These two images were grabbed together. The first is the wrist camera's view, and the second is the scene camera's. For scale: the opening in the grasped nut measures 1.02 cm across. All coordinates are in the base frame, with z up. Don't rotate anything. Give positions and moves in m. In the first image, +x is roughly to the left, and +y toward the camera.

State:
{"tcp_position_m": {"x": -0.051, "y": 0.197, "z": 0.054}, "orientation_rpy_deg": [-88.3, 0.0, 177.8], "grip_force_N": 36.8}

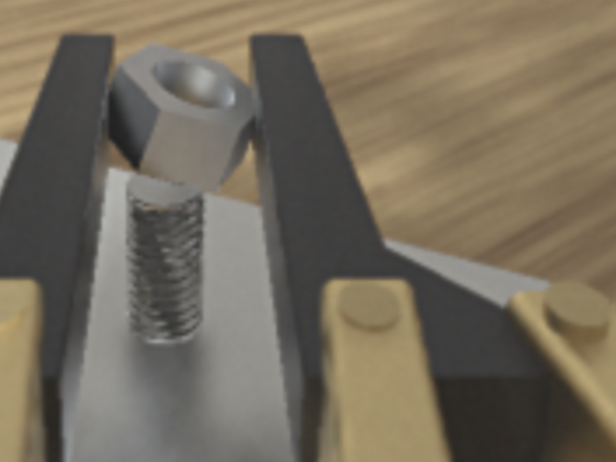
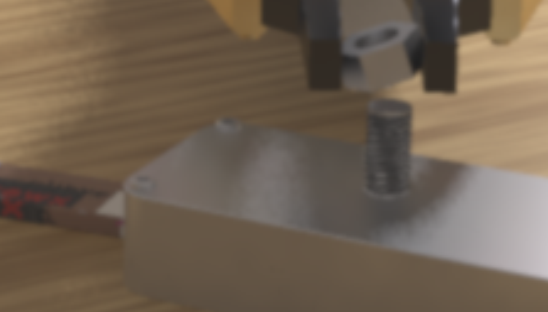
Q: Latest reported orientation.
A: [-88.3, 0.0, 177.8]

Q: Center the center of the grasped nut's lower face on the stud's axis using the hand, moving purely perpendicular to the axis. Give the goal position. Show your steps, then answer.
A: Now at {"x": -0.051, "y": 0.197, "z": 0.054}
Move by {"x": 0.001, "y": -0.002, "z": 0.000}
x: -0.051 + 0.001 = -0.050
y: 0.197 - 0.002 = 0.195
z: 0.054 + 0.000 = 0.054
Final answer: {"x": -0.050, "y": 0.195, "z": 0.054}
